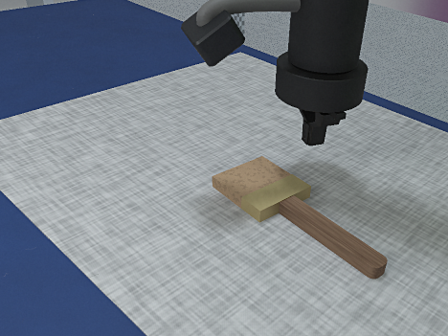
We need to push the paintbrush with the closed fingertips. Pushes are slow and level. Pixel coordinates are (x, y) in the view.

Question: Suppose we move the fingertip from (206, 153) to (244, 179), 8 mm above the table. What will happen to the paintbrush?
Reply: It slides along with almost no turn.
